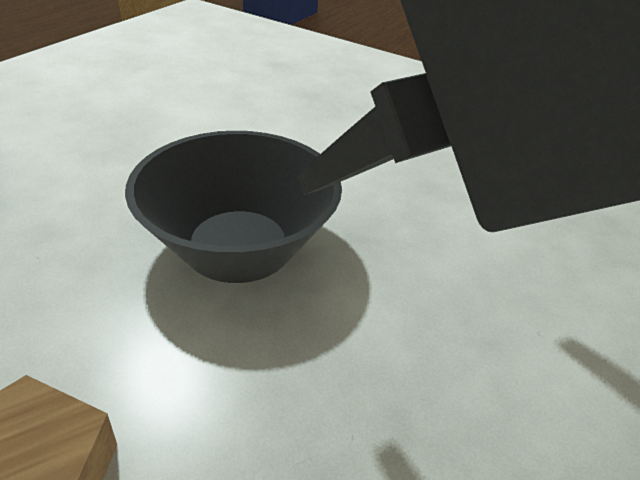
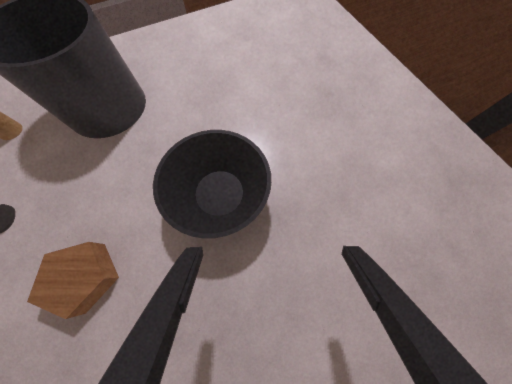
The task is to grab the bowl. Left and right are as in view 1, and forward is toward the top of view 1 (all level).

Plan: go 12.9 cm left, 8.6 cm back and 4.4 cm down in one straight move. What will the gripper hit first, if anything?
Nothing
